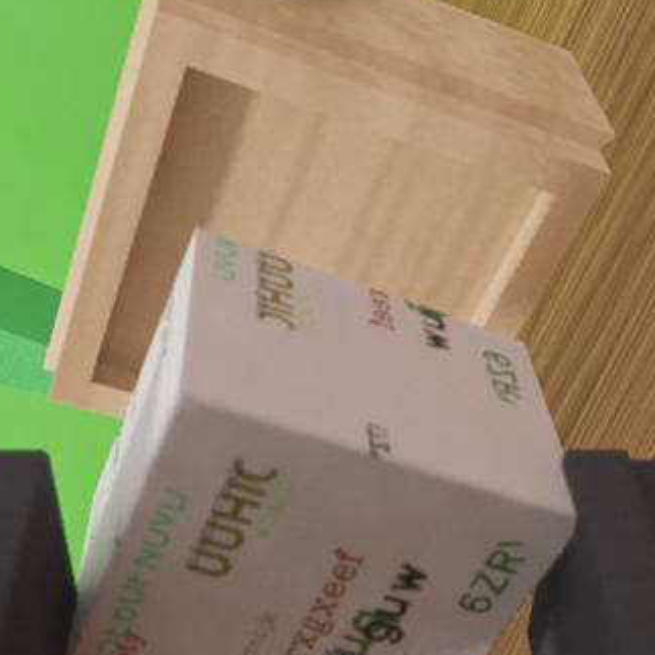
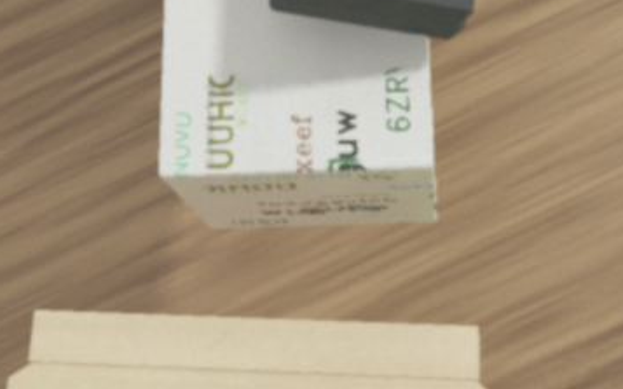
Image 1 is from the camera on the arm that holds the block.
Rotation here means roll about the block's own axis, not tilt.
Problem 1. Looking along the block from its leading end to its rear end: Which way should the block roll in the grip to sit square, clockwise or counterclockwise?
Clockwise
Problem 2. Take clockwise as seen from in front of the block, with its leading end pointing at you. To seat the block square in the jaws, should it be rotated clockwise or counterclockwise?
Clockwise
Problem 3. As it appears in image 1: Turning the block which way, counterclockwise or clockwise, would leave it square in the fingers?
Counterclockwise
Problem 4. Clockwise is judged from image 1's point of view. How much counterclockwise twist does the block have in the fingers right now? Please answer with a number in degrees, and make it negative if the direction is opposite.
-22
